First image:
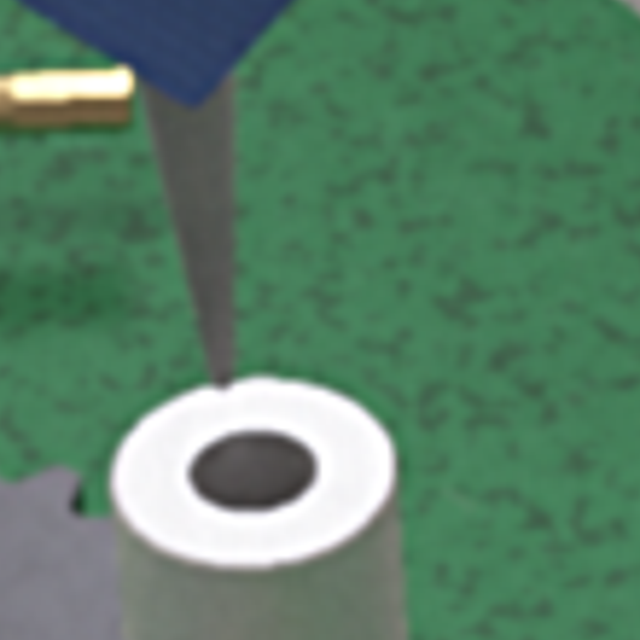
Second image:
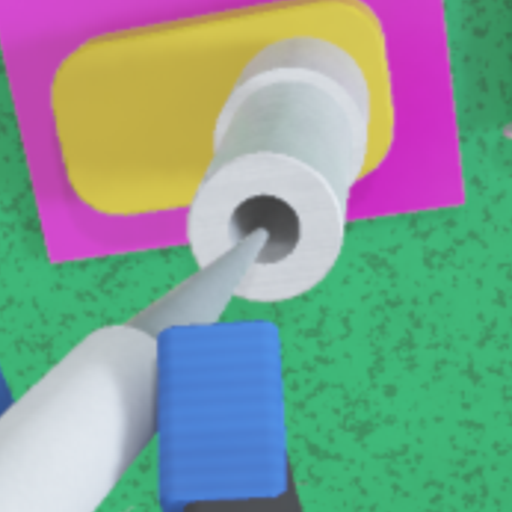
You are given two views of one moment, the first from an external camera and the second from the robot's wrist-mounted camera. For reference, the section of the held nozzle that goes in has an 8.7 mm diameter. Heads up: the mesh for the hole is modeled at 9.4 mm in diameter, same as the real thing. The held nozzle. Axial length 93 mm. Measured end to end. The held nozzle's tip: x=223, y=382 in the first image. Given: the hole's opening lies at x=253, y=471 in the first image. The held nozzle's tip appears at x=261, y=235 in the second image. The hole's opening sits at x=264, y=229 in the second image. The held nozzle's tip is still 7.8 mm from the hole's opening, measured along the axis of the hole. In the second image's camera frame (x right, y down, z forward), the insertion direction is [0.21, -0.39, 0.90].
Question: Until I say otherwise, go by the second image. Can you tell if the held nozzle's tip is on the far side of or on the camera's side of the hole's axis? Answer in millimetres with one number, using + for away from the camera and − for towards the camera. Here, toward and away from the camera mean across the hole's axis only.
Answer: -1.7
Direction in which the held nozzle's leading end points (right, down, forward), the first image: [0.04, 0.66, 0.75]
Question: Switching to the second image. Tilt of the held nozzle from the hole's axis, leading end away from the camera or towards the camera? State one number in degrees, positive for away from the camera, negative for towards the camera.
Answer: -3.1
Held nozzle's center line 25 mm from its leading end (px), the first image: x=195, y=152
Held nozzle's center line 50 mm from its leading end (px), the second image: x=111, y=394
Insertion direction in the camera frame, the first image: [0.02, 0.79, 0.61]
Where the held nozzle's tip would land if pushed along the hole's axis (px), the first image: x=229, y=467
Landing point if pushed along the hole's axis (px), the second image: x=266, y=216
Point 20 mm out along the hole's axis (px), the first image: x=237, y=251
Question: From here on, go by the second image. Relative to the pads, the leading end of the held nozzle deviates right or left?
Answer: Right
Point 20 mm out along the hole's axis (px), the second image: x=249, y=280
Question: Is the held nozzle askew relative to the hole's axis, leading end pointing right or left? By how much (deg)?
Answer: Right, 10.4 degrees
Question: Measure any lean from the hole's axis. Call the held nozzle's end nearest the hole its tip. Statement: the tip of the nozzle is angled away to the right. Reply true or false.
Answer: true
